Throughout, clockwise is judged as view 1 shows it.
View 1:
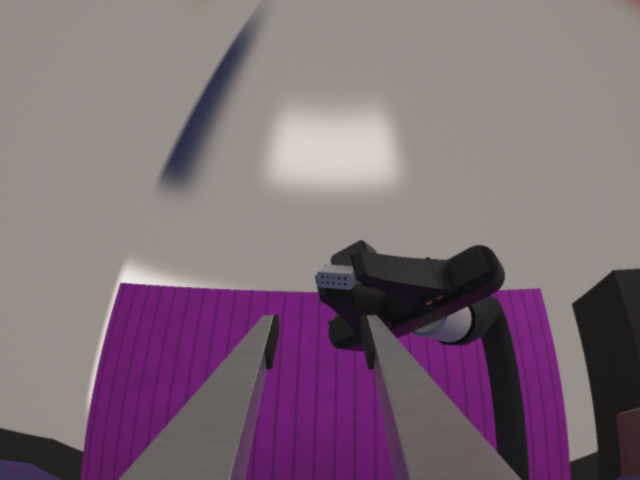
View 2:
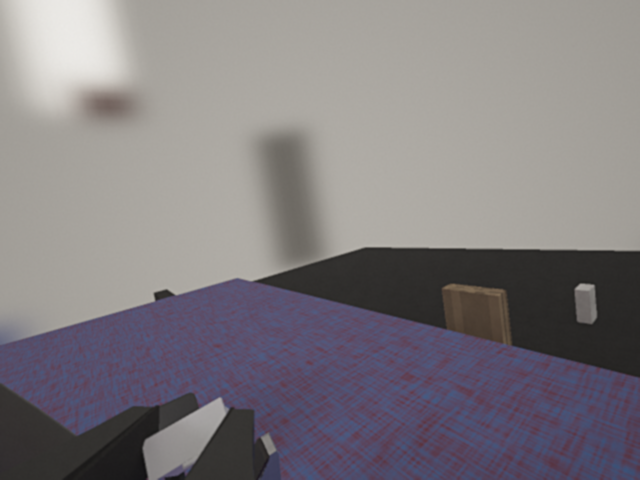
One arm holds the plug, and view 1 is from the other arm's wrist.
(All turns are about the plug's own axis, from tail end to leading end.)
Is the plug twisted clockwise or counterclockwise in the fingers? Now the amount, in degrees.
clockwise, 32°
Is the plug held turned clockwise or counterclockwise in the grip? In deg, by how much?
clockwise, 32°
